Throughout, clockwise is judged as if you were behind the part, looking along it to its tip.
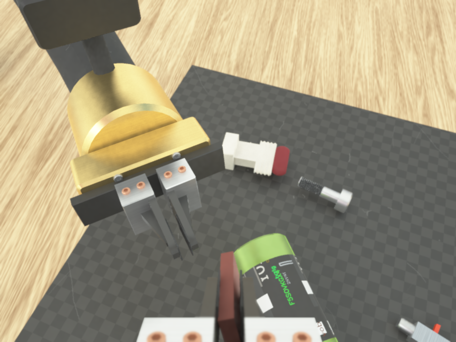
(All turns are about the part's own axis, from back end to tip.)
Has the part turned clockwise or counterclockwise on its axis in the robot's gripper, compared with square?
counterclockwise
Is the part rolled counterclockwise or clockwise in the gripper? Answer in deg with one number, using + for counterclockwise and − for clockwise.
13
